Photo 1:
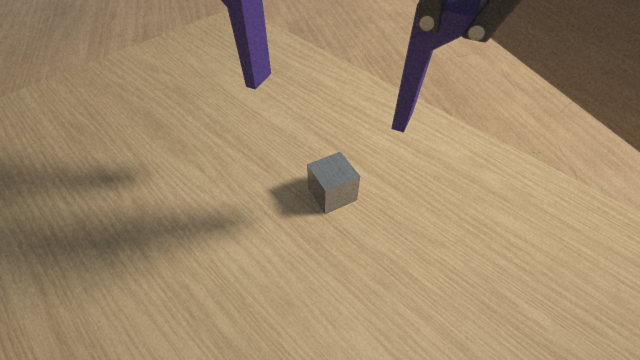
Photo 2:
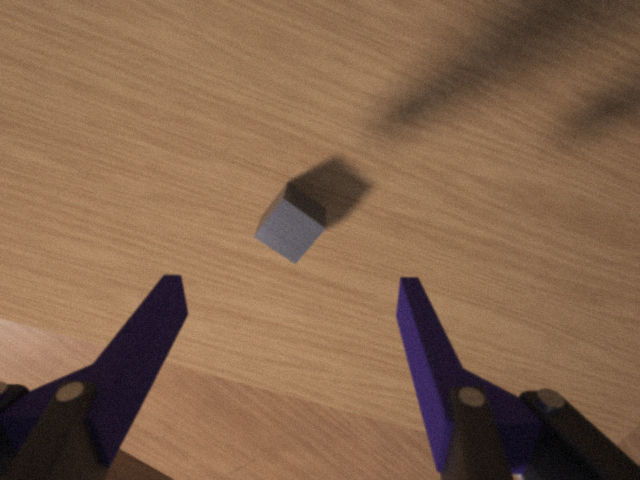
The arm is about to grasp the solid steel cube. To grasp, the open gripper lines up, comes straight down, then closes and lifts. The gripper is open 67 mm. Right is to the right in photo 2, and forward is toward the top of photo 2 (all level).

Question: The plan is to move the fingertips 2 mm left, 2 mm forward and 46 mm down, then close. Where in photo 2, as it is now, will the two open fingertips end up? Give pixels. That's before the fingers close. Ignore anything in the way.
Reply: (215, 227) and (375, 228)

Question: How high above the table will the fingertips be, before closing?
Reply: 24 mm

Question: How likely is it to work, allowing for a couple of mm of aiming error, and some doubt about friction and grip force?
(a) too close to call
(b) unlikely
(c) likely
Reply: b

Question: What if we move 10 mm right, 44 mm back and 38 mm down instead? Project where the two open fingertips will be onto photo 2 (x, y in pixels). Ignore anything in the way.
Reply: (249, 326) and (396, 328)

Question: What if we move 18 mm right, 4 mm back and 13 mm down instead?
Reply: (248, 283) and (441, 285)

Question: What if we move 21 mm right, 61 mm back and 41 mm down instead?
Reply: (276, 351) and (415, 353)

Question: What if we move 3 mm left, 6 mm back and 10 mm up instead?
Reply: (166, 331) and (390, 333)

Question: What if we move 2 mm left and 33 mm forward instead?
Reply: (158, 197) and (400, 199)

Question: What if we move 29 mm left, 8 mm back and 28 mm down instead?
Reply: (137, 270) and (309, 272)

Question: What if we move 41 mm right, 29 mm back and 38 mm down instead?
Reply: (318, 300) and (472, 302)

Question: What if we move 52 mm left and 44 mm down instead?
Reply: (94, 233) and (254, 234)
